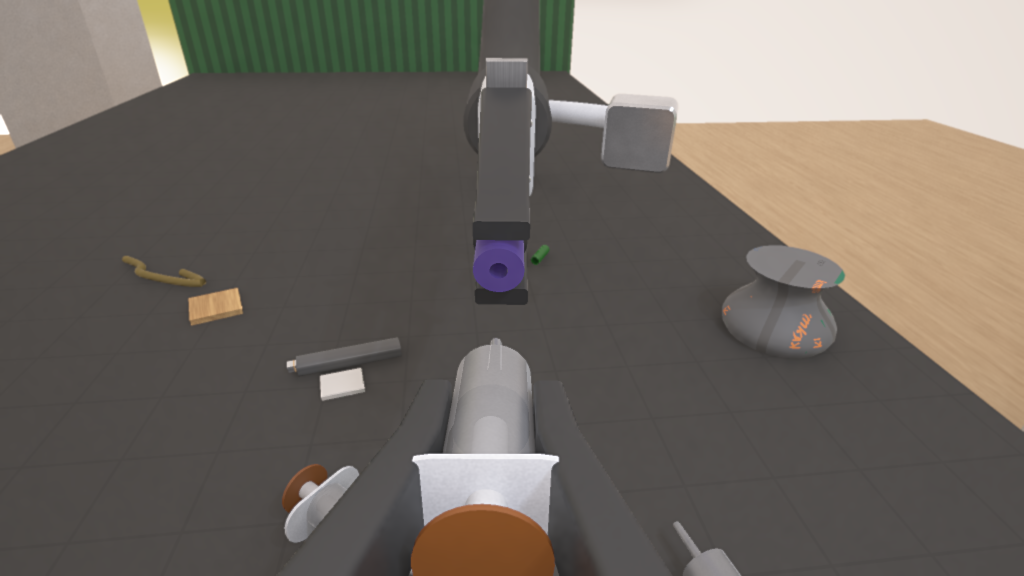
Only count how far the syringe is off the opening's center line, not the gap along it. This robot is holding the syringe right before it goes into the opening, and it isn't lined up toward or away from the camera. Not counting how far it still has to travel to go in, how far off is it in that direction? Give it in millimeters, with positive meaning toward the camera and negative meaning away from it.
-6.6 mm
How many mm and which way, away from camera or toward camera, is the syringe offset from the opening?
6.6 mm away from the camera.
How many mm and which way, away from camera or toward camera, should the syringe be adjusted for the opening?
6.6 mm toward the camera.
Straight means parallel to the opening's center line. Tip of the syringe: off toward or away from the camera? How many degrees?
Away, 12.8°
